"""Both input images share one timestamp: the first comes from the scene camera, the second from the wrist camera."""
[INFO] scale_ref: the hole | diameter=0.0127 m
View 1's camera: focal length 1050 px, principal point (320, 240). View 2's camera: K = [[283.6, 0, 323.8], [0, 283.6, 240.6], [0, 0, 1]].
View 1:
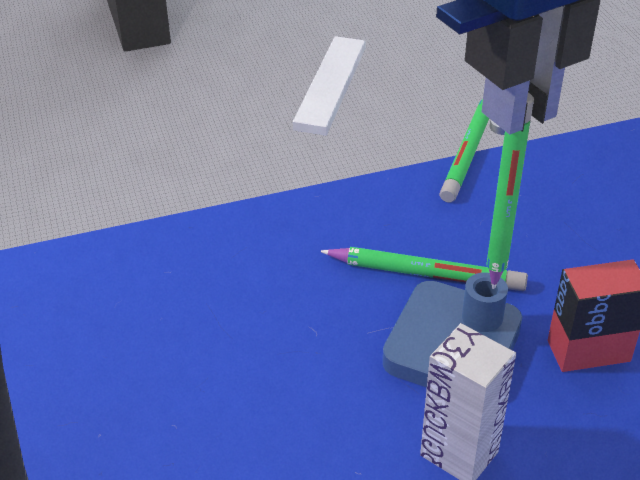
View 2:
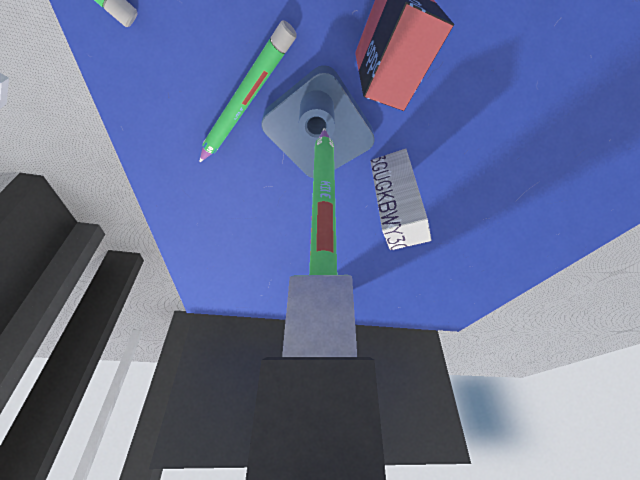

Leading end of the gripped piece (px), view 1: (493, 288)
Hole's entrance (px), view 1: (486, 287)
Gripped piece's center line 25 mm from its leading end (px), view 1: (498, 255)
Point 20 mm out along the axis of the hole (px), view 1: (490, 261)
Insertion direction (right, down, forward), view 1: [0.01, 0.73, 0.68]
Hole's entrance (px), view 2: (316, 126)
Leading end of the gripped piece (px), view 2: (324, 128)
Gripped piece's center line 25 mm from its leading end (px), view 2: (324, 152)
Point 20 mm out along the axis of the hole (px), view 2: (316, 145)
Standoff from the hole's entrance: 3 mm
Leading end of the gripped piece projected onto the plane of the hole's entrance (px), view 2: (324, 126)
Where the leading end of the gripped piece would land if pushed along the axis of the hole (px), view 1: (492, 292)
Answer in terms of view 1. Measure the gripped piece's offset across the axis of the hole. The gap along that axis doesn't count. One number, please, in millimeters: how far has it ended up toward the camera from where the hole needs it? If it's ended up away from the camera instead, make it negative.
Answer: +3 mm
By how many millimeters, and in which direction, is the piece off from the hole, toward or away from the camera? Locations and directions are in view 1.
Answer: 3 mm toward the camera
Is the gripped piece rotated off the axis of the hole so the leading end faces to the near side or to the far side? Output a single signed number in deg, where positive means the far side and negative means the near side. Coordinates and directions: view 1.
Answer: -1
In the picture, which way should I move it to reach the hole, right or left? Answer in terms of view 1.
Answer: left
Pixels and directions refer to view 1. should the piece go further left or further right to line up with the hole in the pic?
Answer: further left
